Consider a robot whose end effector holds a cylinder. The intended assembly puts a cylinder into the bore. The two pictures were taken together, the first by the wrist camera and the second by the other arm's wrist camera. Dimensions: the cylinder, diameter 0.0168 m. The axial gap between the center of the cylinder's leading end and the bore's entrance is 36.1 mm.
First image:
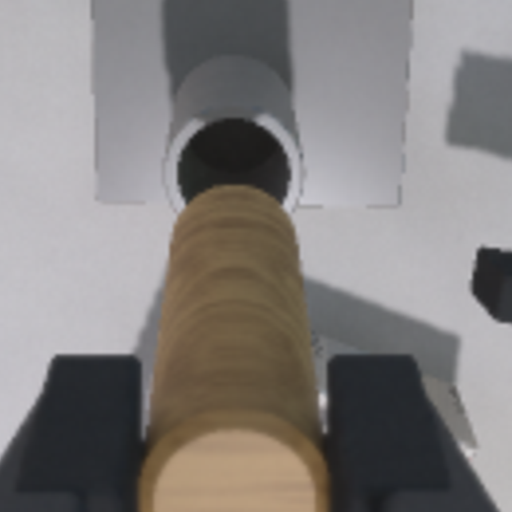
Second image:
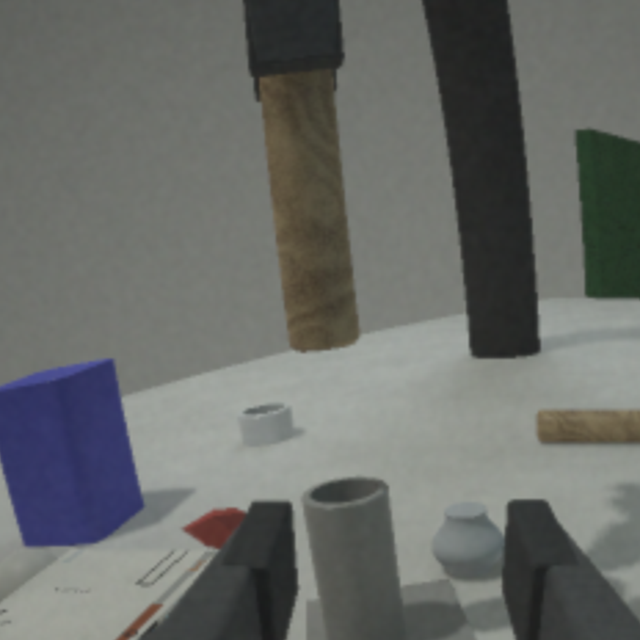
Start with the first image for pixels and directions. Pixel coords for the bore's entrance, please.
(233, 175)
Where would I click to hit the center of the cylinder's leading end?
(234, 244)
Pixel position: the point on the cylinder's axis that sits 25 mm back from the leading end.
(234, 308)
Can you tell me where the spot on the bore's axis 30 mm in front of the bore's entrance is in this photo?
(234, 231)
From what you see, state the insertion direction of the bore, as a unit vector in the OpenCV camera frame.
[-0.05, -0.42, 0.91]
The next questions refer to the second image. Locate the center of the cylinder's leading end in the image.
(325, 346)
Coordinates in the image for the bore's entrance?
(344, 490)
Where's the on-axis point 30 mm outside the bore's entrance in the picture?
(328, 371)
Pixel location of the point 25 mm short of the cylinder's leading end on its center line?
(313, 242)
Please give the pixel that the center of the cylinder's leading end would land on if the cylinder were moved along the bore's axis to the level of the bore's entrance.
(344, 490)
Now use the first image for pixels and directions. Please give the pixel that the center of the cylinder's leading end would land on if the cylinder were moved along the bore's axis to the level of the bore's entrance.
(233, 174)
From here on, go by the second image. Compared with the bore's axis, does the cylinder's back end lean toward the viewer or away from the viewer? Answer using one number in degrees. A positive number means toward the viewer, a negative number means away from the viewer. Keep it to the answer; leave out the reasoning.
0
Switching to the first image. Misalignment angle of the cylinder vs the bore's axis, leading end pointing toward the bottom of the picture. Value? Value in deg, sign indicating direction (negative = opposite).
0
